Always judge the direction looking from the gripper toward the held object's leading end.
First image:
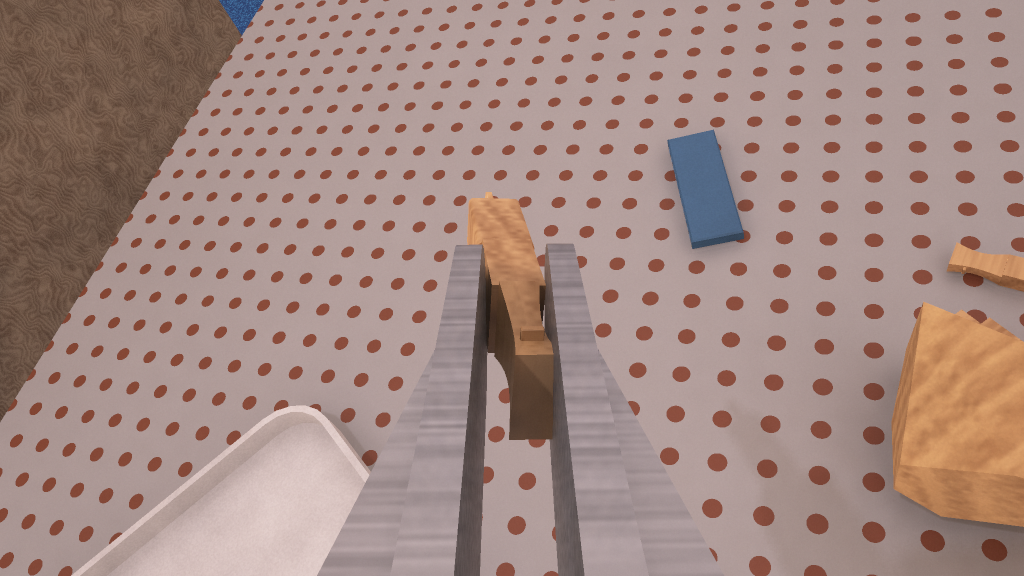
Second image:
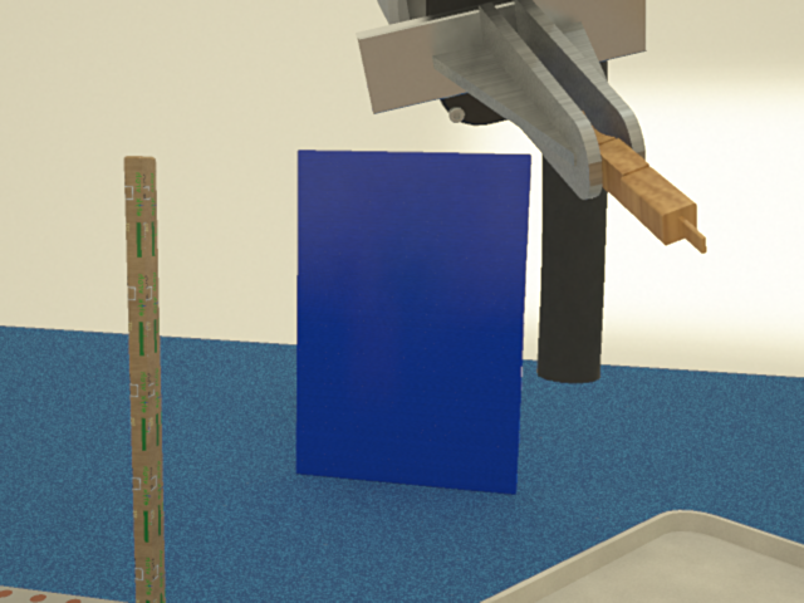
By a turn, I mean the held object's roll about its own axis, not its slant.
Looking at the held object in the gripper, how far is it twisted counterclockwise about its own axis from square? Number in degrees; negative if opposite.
-5

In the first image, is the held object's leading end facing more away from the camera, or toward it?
away

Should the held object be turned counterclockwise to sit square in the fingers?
yes

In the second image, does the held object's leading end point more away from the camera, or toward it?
toward
